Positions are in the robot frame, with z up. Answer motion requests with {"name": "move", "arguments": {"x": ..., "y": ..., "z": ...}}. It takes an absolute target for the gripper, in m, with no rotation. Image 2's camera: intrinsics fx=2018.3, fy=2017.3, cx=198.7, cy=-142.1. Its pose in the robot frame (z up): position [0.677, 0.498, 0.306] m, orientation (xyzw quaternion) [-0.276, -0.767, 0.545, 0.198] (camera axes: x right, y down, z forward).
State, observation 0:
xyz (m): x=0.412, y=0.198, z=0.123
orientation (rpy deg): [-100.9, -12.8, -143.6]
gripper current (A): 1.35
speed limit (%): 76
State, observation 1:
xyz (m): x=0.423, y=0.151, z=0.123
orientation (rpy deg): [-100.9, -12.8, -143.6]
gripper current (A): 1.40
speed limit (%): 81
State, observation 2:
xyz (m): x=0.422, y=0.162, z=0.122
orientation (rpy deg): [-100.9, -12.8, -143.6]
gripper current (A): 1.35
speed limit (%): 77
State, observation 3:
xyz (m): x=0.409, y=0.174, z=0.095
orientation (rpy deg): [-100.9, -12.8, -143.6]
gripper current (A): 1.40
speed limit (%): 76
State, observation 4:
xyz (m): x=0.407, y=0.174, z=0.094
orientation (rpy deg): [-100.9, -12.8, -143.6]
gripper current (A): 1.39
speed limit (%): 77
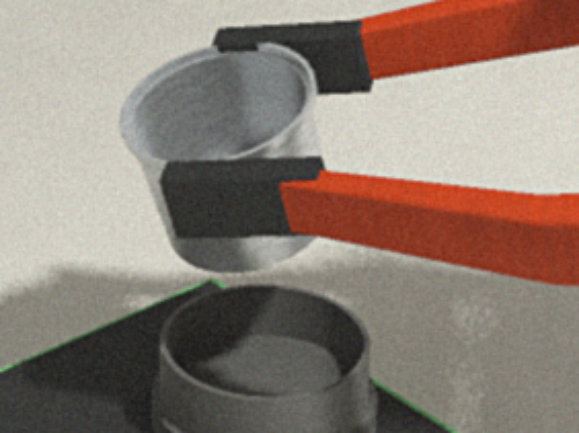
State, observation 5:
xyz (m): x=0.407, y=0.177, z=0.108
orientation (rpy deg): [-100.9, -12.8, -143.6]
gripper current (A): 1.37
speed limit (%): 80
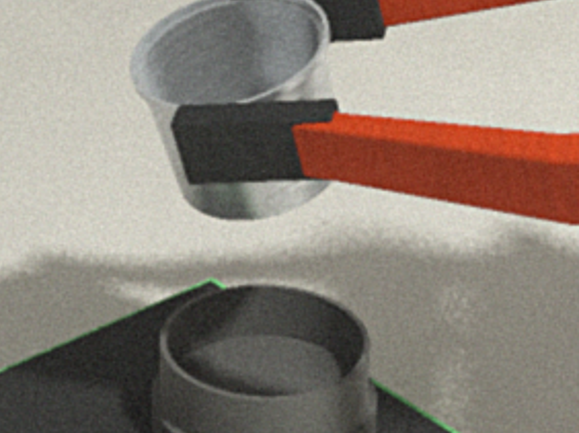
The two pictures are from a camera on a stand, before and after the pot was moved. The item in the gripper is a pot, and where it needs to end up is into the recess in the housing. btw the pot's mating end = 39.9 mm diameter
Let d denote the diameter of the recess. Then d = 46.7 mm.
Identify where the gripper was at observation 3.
x=0.409, y=0.174, z=0.095
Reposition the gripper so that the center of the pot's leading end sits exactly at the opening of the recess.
{"name": "move", "arguments": {"x": 0.413, "y": 0.186, "z": 0.068}}
